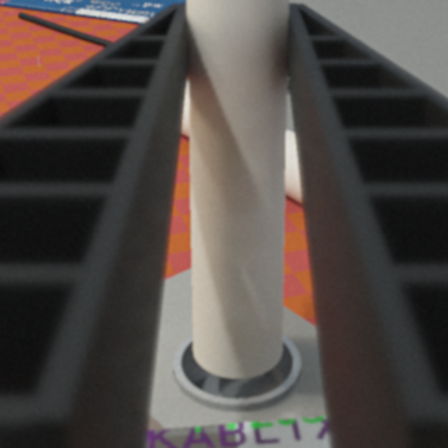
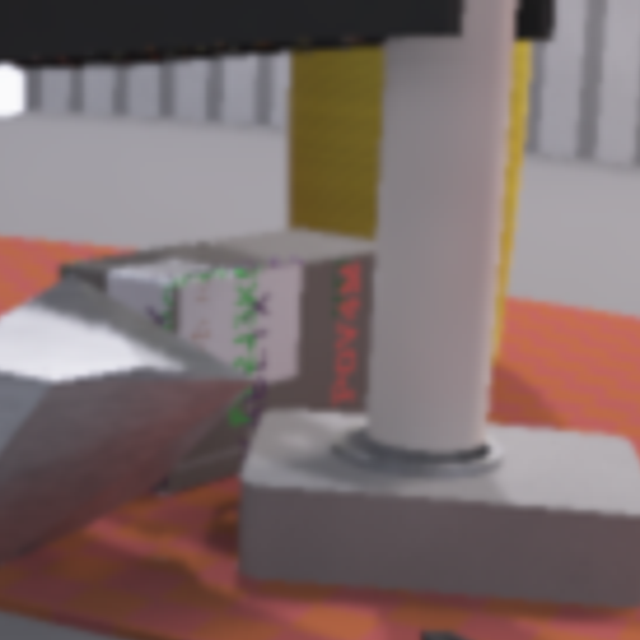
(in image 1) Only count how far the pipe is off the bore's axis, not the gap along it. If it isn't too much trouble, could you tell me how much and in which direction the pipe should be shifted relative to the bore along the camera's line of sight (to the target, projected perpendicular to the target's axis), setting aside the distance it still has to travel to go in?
1.4 mm toward the camera
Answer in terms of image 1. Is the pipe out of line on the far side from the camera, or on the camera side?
On the far side from the camera, 1.4 mm.
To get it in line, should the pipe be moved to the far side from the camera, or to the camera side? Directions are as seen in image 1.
To the camera side, 1.4 mm.
